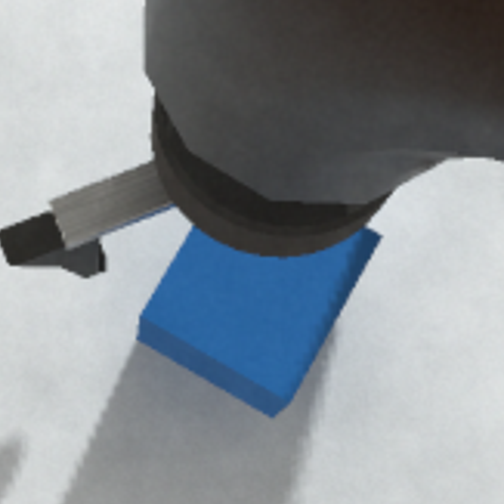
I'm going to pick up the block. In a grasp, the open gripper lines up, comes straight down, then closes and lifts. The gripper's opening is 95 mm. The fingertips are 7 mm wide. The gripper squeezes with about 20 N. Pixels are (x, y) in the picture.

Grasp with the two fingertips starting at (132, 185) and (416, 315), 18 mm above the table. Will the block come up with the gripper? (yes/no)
yes
